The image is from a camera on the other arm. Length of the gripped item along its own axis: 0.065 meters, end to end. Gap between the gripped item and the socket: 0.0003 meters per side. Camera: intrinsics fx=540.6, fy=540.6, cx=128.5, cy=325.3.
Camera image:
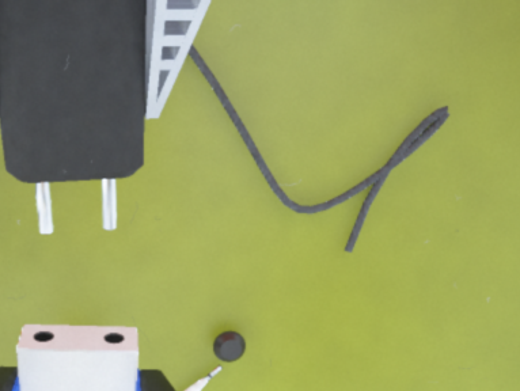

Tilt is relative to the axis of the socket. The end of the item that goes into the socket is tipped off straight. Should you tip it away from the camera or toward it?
toward

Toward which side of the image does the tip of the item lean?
Right

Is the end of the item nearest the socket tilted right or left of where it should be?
right

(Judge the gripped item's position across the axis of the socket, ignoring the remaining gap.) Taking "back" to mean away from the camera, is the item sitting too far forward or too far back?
too far back

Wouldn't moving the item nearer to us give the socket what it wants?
Yes

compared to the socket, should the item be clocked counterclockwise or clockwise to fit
clockwise

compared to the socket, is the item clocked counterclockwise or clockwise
counterclockwise
